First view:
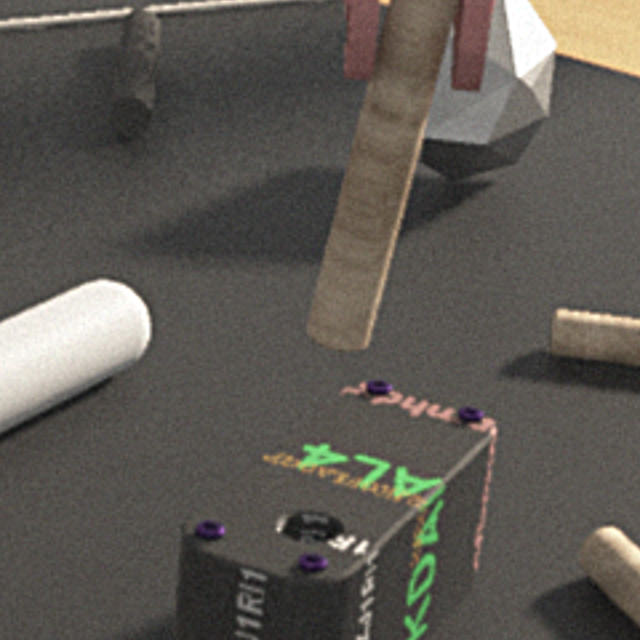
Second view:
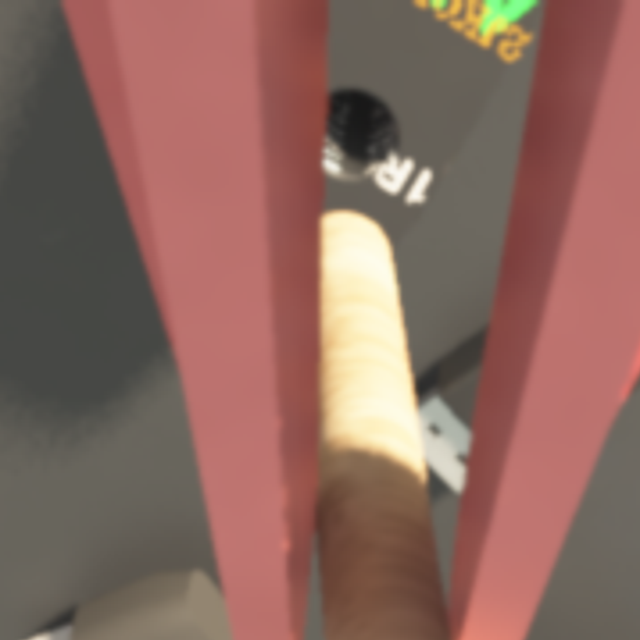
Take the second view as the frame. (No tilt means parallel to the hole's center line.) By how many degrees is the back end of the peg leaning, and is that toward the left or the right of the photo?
8°, toward the right.

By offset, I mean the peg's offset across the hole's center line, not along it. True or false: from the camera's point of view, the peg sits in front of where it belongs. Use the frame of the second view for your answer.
True

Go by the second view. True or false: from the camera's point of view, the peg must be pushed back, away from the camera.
True

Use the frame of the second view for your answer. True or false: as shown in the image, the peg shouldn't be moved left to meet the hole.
False

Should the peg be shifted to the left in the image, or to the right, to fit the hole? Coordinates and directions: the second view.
It should be shifted to the left.

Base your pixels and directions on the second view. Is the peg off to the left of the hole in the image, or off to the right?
It's off to the right.
